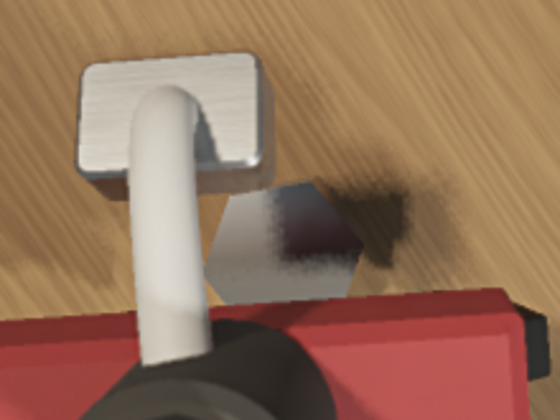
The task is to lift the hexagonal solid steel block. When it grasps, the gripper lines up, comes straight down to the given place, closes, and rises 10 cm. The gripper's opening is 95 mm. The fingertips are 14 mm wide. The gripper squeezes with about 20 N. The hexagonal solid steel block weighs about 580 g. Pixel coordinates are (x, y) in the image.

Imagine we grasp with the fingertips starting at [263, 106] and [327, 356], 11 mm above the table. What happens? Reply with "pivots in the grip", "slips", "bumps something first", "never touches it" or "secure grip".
secure grip
